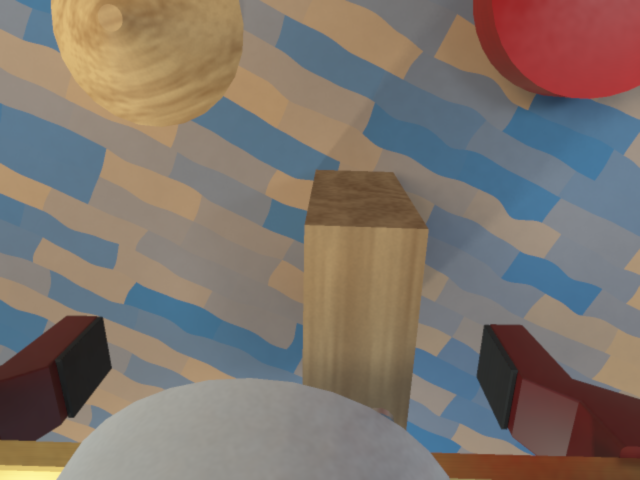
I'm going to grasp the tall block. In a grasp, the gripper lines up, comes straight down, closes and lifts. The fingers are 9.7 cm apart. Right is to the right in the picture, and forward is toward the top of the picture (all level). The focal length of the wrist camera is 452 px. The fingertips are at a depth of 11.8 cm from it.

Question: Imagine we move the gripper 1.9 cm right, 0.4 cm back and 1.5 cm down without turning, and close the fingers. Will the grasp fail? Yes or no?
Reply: No

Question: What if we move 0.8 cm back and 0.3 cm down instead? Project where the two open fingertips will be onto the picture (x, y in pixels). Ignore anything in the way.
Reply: (117, 364) and (472, 372)

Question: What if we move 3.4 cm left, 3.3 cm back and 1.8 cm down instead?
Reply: (48, 395) and (344, 403)

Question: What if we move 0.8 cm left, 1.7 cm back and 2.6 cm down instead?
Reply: (129, 342) and (424, 349)

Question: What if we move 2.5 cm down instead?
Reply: (145, 300) and (455, 306)

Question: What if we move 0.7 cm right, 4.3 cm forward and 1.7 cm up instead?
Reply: (68, 200) and (569, 207)

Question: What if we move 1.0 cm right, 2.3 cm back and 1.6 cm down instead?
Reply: (176, 377) and (488, 385)

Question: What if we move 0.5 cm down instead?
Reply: (116, 333) and (474, 340)
